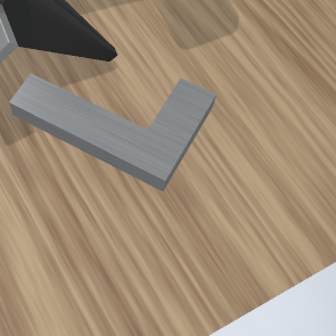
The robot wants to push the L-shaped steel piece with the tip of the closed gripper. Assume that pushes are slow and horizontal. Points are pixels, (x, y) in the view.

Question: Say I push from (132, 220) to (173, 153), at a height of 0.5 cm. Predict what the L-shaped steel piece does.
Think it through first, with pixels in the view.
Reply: In the view, it goes mostly up.
The center of mass is at (119, 127).
The push's line passes right of the center of mass.
Pushing up, right of the center of mass, turns it counterclockwise.
Answer: It slides, and turns counterclockwise by about 20° (seen from above).
